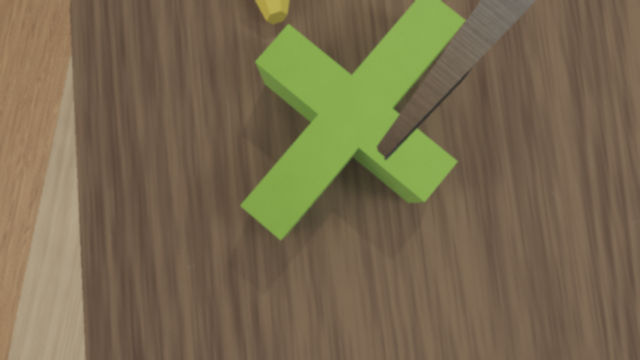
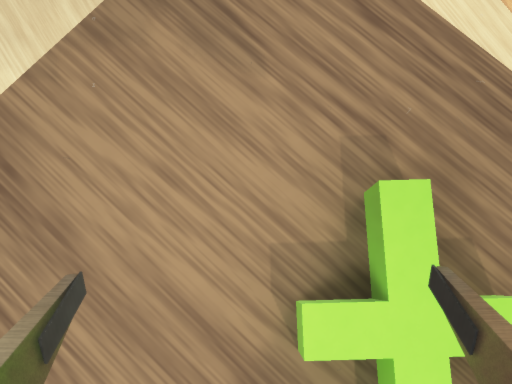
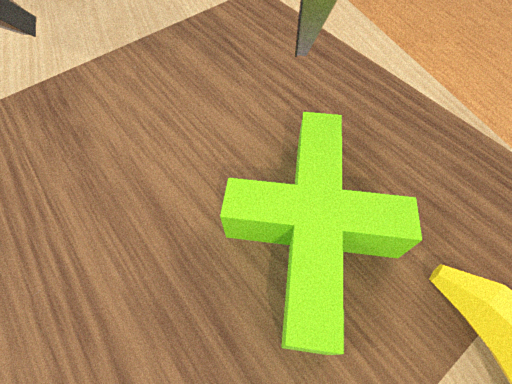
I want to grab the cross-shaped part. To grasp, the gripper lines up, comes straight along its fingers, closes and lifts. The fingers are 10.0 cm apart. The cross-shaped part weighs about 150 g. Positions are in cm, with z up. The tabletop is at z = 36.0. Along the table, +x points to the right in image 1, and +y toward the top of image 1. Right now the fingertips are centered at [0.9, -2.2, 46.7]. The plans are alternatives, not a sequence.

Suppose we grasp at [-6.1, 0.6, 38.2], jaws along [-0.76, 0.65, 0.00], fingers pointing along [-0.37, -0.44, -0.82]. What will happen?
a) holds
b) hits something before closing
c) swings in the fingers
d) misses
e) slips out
a

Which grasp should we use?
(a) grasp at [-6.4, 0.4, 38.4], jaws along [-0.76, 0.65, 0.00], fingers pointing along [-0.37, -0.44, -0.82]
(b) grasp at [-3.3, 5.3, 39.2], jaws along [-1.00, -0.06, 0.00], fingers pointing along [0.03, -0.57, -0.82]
(a)

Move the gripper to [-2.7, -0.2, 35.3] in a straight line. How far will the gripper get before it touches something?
About 8.0 cm
